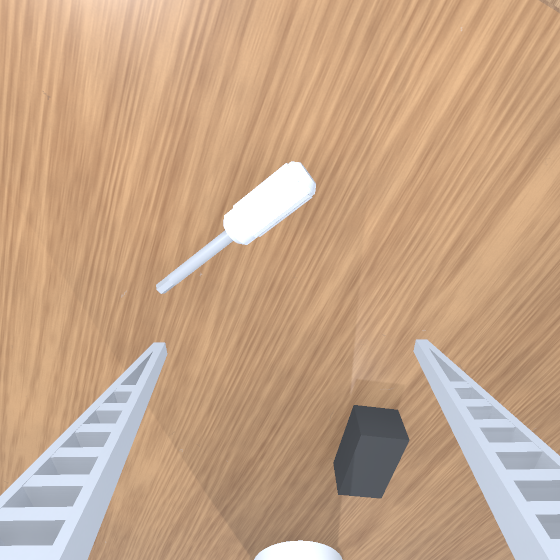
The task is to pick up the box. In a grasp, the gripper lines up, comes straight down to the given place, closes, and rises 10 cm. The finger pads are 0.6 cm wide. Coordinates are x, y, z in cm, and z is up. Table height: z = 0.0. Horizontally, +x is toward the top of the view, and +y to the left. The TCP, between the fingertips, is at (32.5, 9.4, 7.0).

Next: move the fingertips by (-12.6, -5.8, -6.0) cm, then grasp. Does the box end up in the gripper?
Yes
